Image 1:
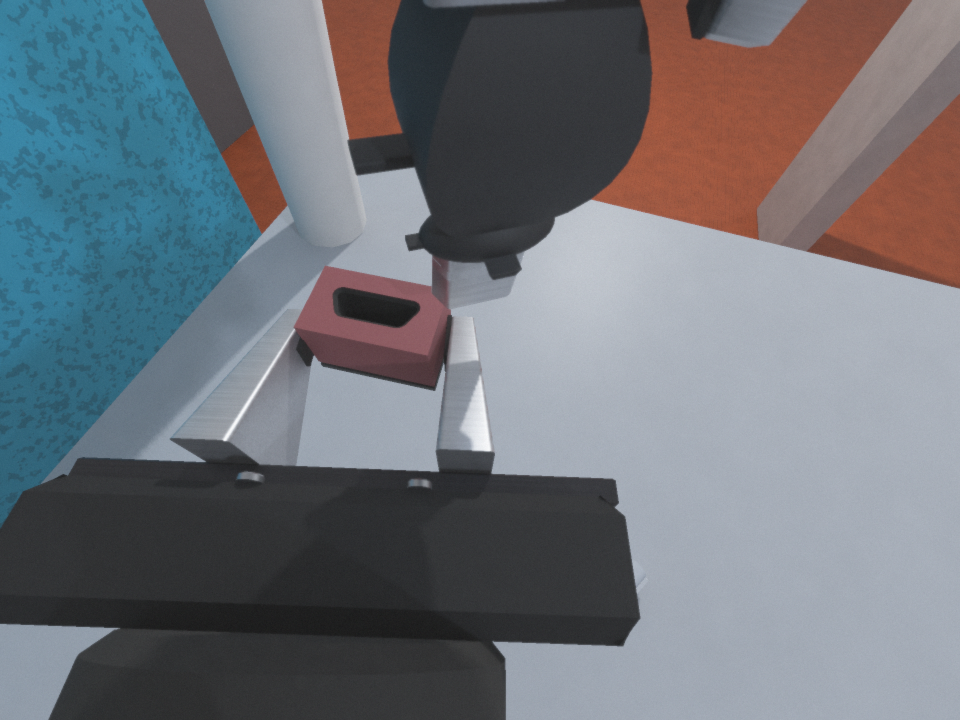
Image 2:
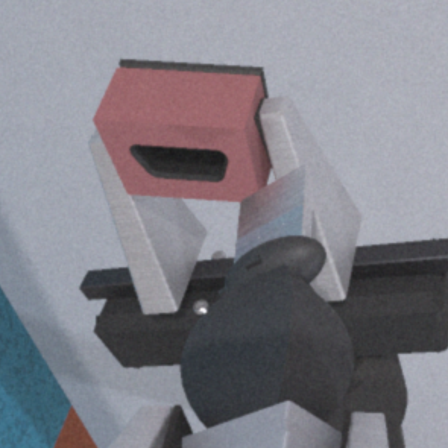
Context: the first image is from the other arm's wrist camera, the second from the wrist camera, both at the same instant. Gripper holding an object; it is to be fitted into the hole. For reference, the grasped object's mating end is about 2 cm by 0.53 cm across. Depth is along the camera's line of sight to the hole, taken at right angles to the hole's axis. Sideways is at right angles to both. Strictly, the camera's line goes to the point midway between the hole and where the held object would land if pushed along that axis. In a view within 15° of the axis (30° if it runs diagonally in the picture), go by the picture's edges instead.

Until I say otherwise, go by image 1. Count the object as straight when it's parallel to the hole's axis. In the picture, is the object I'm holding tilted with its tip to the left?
Yes

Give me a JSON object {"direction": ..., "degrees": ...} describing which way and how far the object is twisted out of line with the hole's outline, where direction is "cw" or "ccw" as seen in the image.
{"direction": "ccw", "degrees": 31}

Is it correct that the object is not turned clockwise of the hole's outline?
Yes

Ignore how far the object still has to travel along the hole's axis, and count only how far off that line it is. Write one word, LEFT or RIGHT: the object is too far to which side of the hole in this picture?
RIGHT

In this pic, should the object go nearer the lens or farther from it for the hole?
Farther

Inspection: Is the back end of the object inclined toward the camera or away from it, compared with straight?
The back end is inclined 6° toward the camera.

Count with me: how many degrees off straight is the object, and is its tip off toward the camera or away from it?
6 degrees, away from the camera.
